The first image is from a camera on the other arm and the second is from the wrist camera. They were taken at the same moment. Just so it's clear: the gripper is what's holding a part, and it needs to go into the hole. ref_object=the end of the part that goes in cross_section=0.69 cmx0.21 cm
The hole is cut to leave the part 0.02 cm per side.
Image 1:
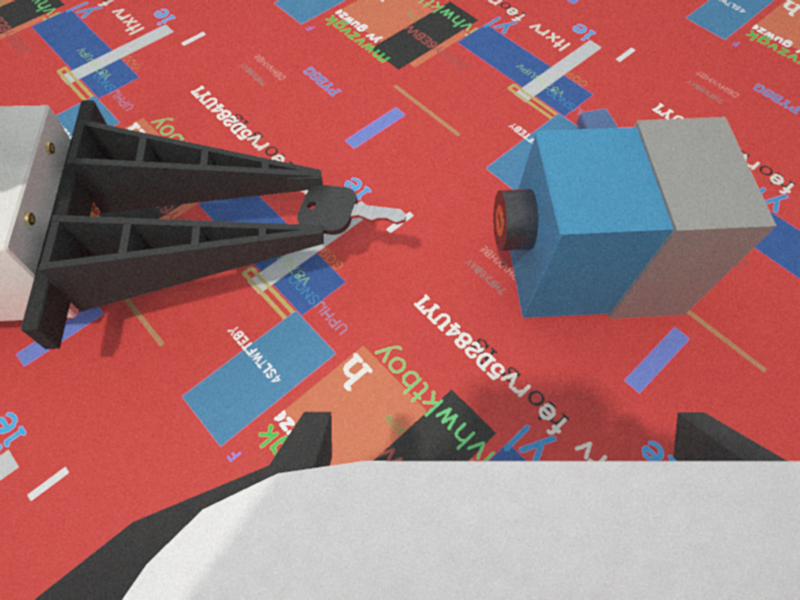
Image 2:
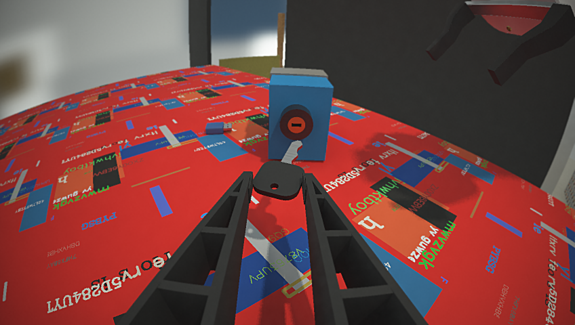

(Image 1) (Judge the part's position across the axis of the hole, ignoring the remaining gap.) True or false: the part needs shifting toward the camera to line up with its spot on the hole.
False
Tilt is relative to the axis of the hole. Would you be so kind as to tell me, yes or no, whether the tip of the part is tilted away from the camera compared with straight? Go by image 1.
No
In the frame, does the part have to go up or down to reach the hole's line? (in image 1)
It has to go down in the frame.
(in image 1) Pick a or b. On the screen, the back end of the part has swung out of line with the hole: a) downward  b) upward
b
